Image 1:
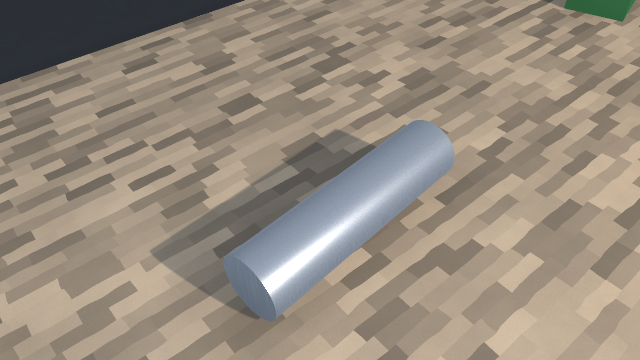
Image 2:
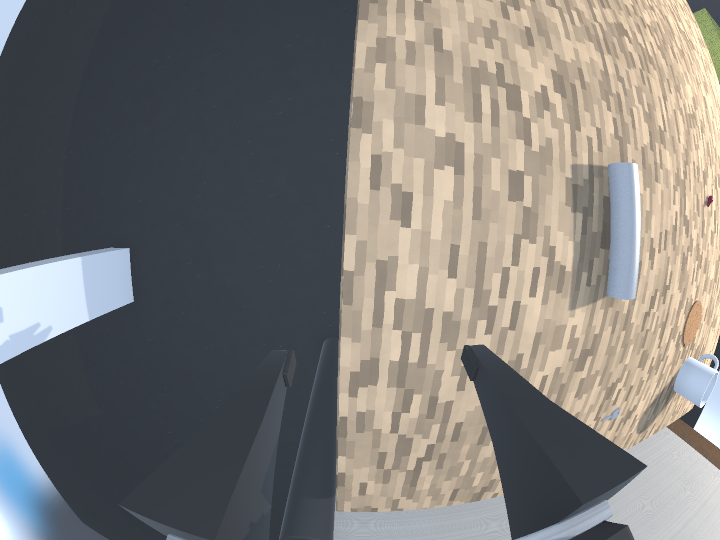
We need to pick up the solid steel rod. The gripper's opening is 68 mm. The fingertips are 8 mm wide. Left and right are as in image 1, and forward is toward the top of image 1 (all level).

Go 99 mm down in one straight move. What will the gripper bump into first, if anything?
Nothing
